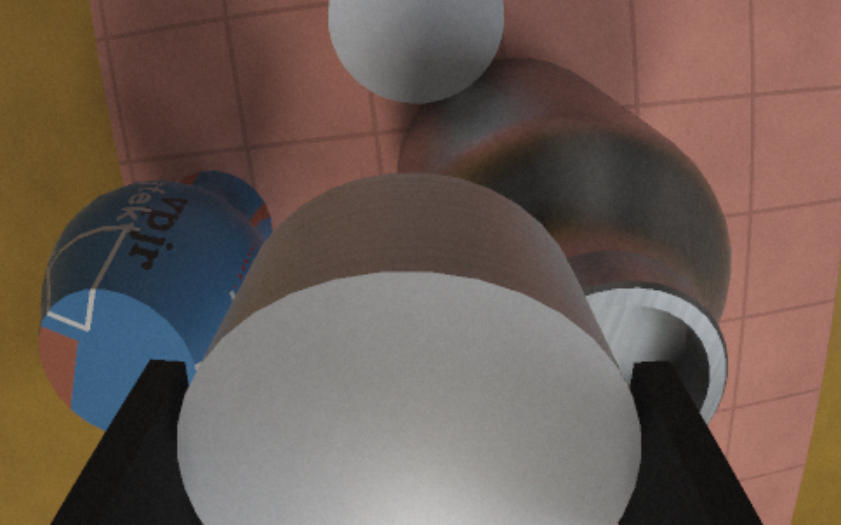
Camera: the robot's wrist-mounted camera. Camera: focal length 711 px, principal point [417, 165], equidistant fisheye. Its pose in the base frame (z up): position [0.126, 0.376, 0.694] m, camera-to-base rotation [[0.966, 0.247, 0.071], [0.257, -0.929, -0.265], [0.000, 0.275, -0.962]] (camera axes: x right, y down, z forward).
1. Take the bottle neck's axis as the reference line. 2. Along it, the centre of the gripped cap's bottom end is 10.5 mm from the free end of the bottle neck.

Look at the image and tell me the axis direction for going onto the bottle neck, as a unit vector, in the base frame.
[0.00, 0.00, -1.00]
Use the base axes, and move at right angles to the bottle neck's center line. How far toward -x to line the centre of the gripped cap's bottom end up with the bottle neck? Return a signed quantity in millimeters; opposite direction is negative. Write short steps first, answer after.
Move to the right ≈ 28.0 mm, along [0.87, 0.50, 0.00]
Move further from the camera ≈ 26.9 mm, along [0.50, -0.87, 0.00]
x: 28.0 × 0.87 + 26.9 × 0.5 = 37.8 mm
Final answer: -37.8
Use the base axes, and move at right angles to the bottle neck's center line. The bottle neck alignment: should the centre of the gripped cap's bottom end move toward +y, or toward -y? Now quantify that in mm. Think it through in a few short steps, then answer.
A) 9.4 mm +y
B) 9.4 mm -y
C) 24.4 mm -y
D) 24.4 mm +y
Move to the right ≈ 28.0 mm, along [0.87, 0.50, 0.00]
Move further from the camera ≈ 26.9 mm, along [0.50, -0.87, 0.00]
y: 28.0 × 0.5 + 26.9 × -0.87 = -9.4 mm
Final answer: B
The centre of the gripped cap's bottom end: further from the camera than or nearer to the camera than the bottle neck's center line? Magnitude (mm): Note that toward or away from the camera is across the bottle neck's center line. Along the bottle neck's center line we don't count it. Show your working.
Leading end at [410, 338], bottle neck at [612, 397]
Gap along the axis ≈ 10.5 mm
Pushed straight on, it lands at [411, 304]
Its miss has a component of 139.8 px nearer to the camera
Scale that way ≈ 5.2 px/mm
Offset = 139.8 / 5.2 = 26.9 mm
Final answer: 26.9 mm nearer
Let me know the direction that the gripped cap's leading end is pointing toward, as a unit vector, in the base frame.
[0.00, 0.00, -1.00]
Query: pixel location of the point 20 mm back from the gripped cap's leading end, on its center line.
[409, 422]
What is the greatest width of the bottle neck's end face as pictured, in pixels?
242
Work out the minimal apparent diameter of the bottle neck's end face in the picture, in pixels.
187
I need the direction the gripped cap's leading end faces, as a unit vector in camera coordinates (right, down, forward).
[0.00, -0.27, 0.96]
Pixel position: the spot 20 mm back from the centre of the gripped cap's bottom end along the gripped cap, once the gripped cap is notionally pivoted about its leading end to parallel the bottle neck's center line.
[409, 422]
